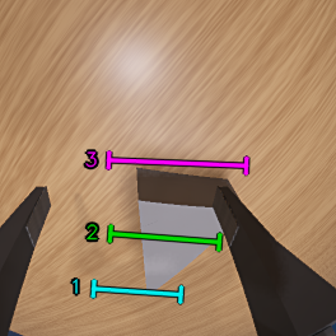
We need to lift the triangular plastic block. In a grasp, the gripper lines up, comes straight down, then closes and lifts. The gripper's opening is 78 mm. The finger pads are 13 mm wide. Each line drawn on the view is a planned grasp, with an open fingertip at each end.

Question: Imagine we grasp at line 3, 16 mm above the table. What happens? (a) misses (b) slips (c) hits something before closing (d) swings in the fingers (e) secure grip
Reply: a
